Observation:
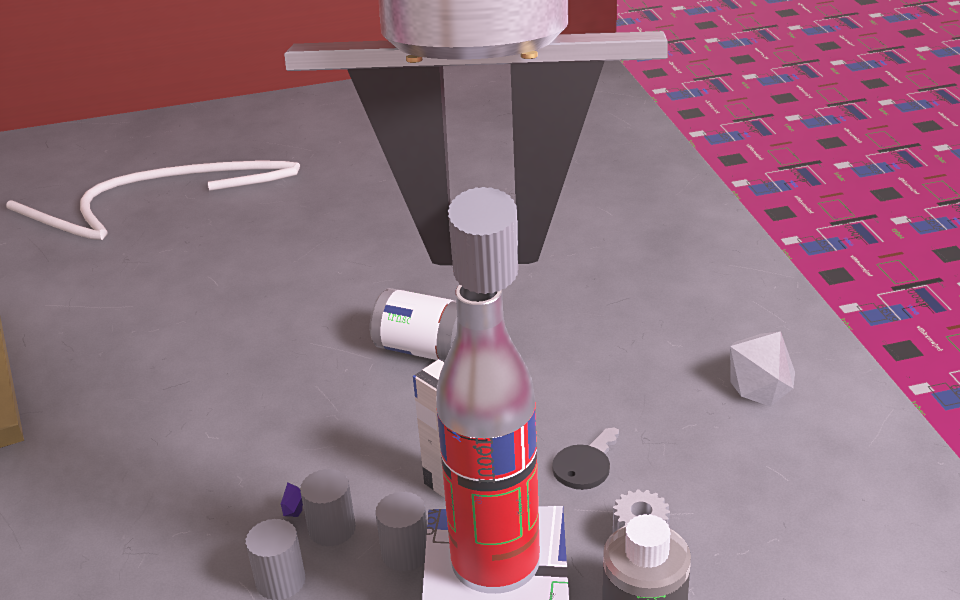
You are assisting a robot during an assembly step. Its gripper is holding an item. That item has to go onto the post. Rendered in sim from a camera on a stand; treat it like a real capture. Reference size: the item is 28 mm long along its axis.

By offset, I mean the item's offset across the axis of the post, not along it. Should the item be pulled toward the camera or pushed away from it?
pushed
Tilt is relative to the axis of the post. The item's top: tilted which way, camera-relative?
Toward the camera.
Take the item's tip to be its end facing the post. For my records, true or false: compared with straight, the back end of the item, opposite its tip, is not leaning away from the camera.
True
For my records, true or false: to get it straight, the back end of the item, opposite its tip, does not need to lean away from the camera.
False
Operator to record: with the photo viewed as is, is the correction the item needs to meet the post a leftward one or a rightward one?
Leftward
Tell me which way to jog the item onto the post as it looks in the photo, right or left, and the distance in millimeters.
Left, 2.8 millimeters
